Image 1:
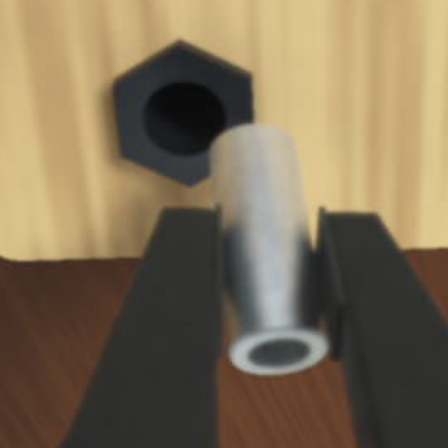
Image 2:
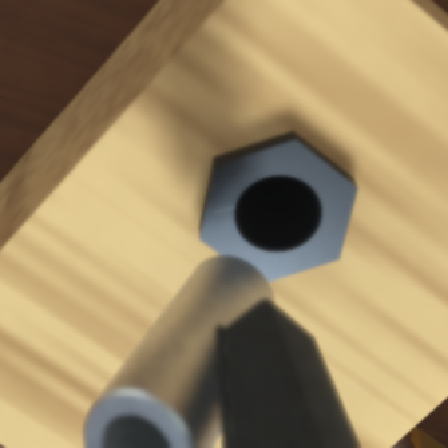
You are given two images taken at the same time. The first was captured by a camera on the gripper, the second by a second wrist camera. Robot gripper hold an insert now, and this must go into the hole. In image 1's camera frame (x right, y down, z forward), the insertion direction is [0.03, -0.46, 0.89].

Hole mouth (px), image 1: [184, 119]
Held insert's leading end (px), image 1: [252, 151]
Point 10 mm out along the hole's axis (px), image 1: [179, 159]
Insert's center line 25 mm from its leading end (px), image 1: [278, 349]
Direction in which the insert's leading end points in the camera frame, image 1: [-0.08, -0.77, 0.63]
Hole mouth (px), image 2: [278, 214]
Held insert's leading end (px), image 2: [231, 300]
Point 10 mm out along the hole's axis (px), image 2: [290, 271]
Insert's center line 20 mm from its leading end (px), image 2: [162, 412]
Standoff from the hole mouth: 7 mm
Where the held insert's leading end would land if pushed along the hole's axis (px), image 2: [226, 257]
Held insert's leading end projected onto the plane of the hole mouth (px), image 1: [252, 122]
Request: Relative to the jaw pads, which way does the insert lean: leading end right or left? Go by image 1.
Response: Left
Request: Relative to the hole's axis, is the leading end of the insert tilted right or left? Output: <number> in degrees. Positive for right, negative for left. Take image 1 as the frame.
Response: -8
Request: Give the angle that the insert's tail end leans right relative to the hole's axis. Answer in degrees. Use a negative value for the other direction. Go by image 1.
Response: 8
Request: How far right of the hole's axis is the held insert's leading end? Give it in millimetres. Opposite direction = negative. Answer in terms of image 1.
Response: 8
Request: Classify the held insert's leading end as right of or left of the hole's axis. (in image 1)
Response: Right
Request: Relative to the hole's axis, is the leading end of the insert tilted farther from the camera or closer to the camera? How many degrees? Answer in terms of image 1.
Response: Closer, 23°
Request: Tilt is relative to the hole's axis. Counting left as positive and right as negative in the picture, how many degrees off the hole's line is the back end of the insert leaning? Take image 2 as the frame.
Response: 19°
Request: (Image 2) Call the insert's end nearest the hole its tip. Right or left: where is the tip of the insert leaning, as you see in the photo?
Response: right
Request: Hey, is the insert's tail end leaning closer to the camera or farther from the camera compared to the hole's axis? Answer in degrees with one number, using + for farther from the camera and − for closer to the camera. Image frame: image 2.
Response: -15
